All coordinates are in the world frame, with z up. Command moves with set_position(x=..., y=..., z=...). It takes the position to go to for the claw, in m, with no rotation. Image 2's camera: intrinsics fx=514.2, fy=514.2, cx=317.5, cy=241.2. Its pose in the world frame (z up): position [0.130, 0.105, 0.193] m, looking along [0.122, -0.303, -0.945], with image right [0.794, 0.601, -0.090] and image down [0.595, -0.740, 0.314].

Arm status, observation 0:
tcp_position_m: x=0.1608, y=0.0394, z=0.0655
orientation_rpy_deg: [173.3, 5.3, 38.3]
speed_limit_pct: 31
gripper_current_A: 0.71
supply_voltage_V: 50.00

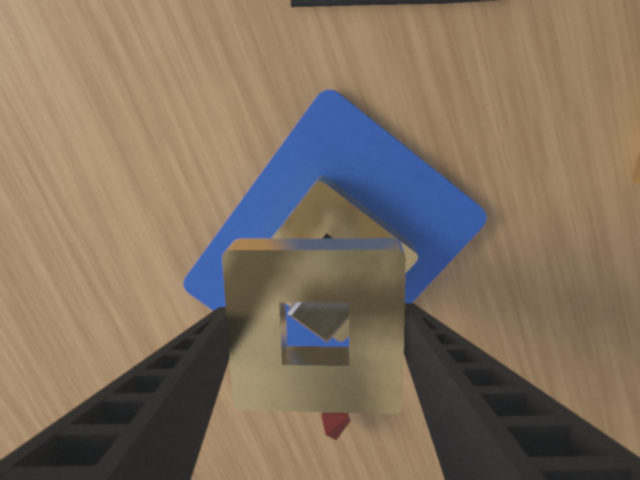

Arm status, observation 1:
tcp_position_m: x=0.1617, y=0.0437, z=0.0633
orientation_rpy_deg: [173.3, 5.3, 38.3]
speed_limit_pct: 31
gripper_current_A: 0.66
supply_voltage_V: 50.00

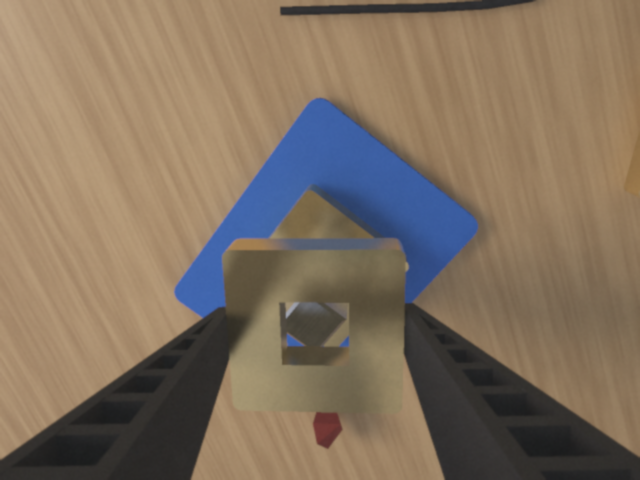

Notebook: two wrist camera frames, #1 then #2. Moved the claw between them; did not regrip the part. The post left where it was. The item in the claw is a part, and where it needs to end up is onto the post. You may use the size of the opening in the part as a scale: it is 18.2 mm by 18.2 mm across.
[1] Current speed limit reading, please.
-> 31%

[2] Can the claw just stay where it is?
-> set_position(x=0.1617, y=0.0437, z=0.0633)

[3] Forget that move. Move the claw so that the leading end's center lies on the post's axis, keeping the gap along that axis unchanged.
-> set_position(x=0.1627, y=0.0380, z=0.0633)

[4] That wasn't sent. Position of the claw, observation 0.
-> x=0.1608, y=0.0394, z=0.0655
